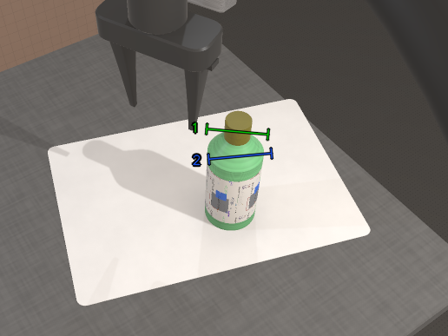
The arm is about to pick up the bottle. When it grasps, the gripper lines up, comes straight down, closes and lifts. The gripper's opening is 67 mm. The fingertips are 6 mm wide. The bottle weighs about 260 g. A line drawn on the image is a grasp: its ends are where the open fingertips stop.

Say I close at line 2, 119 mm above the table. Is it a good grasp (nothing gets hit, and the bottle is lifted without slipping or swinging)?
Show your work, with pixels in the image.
Open fingertips: [208, 159] and [271, 153]
Way in: clear.
The fingers overlap it by 8 mm from their tips.
They meet a corner or a slope.
That's too steep for friction to hold.
Answer: No
